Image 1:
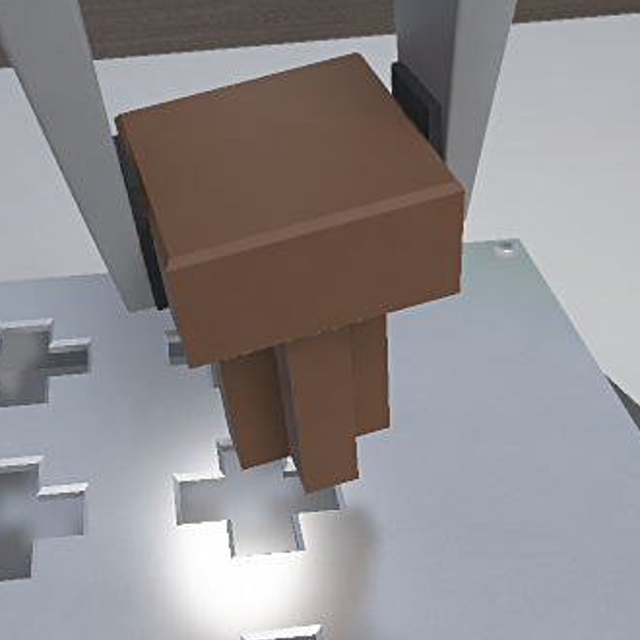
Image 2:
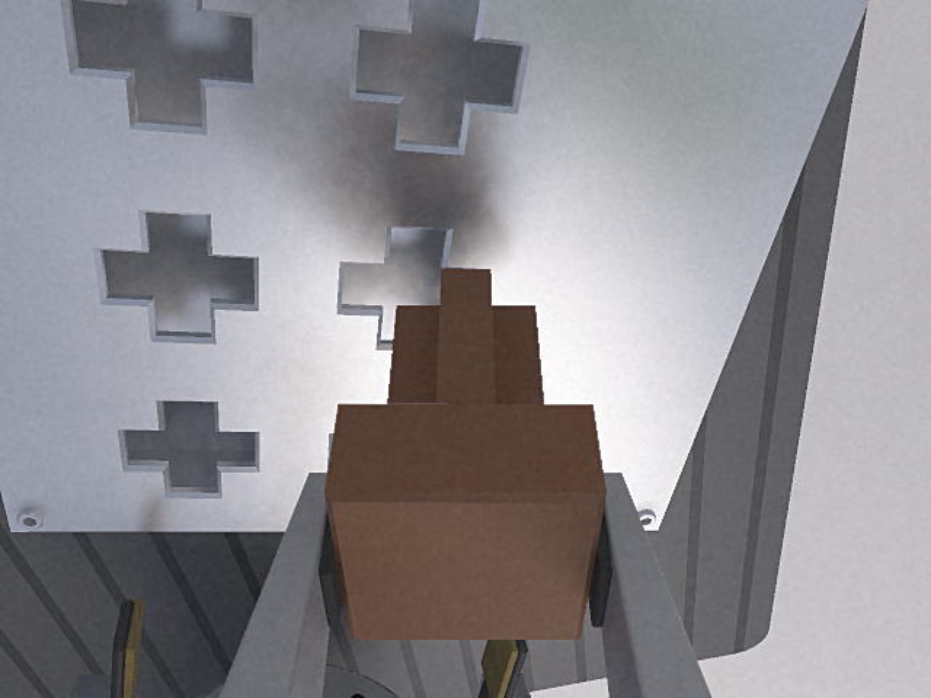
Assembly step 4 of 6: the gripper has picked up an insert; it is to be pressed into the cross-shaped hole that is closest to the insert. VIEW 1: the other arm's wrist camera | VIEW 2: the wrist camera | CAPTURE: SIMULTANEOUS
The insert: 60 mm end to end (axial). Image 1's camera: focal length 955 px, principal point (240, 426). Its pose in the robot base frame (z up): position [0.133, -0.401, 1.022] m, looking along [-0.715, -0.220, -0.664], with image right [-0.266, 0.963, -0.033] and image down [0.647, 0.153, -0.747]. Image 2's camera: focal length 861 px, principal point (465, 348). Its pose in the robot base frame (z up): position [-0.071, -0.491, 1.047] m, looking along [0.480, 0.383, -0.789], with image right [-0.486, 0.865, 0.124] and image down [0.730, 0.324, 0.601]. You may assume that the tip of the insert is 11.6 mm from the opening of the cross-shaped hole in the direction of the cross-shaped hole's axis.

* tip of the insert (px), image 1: (308, 434)
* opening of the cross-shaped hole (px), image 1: (257, 491)
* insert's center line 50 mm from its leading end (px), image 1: (280, 203)
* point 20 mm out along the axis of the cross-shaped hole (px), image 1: (255, 410)
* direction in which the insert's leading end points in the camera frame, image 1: [0.13, 0.66, 0.74]
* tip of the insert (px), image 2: (466, 319)
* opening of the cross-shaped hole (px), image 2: (412, 292)
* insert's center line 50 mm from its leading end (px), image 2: (465, 524)
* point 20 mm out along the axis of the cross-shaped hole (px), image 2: (420, 349)
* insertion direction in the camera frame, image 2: [-0.12, -0.60, 0.79]
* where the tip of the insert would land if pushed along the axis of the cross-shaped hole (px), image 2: (459, 288)
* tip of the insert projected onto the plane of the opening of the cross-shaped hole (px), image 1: (308, 480)
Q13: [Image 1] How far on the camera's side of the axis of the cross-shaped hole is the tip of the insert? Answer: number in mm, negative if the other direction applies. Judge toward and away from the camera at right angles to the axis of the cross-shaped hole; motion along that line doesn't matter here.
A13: -2.9
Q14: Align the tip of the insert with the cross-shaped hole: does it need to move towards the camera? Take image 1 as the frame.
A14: yes
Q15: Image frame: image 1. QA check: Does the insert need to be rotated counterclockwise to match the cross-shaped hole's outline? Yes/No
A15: No
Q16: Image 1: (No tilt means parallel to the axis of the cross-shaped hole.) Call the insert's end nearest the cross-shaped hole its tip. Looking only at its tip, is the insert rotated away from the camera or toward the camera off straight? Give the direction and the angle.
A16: Away from the camera, 7°
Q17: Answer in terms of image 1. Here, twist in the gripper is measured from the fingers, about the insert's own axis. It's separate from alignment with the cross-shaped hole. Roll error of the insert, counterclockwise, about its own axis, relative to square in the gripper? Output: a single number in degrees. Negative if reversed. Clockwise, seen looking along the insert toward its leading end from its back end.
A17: 0
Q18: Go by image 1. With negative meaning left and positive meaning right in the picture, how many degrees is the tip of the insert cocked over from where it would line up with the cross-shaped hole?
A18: 6°
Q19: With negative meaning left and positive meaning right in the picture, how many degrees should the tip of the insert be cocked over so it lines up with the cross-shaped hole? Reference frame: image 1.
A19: -6°
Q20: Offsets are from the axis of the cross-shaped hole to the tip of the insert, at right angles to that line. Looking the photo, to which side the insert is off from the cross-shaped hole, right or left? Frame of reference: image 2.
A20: Right
